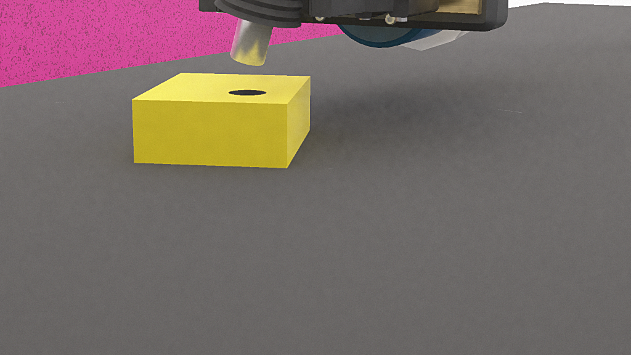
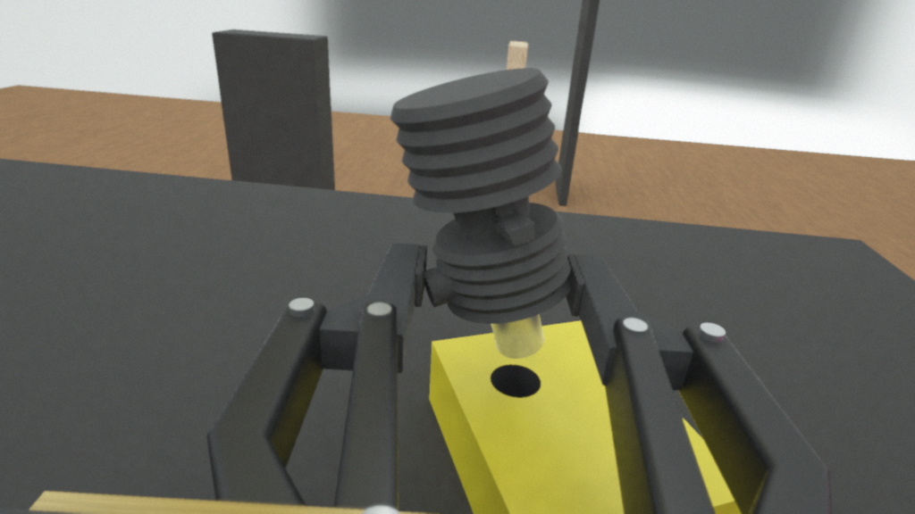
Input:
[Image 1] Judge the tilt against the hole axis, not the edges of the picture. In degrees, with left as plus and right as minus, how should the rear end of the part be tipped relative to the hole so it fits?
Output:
+13.6°
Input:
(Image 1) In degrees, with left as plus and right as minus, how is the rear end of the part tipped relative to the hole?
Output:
-13.6°
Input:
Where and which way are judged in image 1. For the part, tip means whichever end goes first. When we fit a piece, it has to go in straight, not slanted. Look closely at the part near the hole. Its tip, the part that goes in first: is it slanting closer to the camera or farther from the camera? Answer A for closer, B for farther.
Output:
B
